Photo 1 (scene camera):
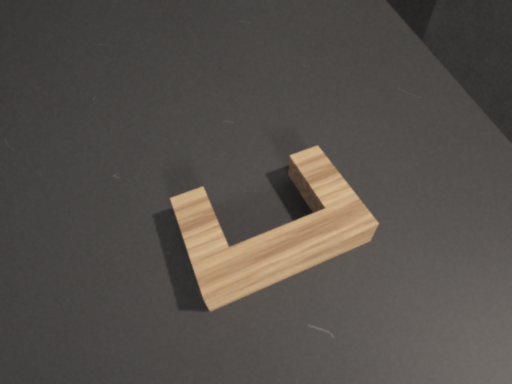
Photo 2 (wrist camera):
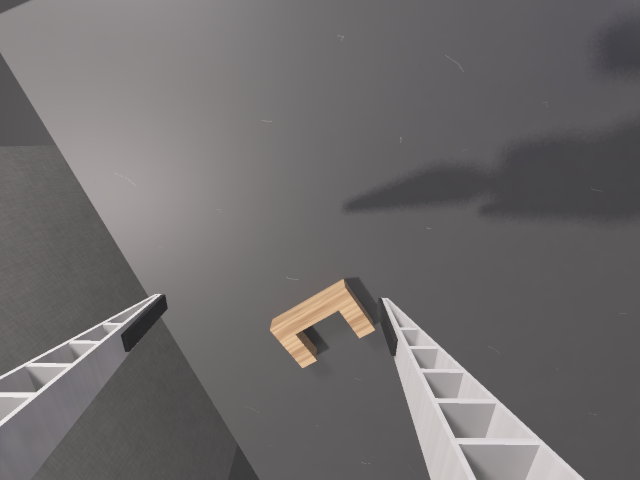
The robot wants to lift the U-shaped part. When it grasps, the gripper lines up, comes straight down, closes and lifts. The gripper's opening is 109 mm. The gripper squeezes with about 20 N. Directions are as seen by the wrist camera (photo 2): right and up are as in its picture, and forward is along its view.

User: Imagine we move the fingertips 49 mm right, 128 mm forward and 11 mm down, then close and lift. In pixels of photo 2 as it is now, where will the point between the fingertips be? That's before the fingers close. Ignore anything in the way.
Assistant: (344, 284)

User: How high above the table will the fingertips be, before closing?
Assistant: 11 mm

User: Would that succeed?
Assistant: No.

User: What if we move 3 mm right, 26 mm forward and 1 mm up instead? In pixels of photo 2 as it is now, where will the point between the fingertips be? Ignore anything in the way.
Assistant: (285, 292)

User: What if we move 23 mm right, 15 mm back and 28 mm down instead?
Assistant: (315, 370)

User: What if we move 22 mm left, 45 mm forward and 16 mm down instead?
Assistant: (251, 311)

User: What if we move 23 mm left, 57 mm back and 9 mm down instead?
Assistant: (170, 371)

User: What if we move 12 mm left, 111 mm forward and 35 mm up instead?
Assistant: (279, 238)

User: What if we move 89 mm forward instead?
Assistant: (290, 279)

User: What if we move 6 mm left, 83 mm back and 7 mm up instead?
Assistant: (184, 356)

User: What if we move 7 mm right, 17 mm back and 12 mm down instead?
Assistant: (282, 337)
